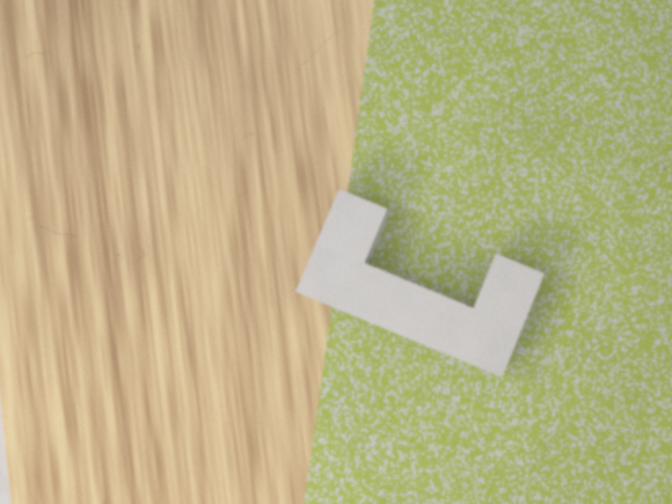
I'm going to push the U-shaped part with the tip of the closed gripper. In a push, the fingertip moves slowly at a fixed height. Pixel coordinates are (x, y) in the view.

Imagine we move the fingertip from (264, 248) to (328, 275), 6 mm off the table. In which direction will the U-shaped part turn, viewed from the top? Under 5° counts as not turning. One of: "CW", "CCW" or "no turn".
no turn
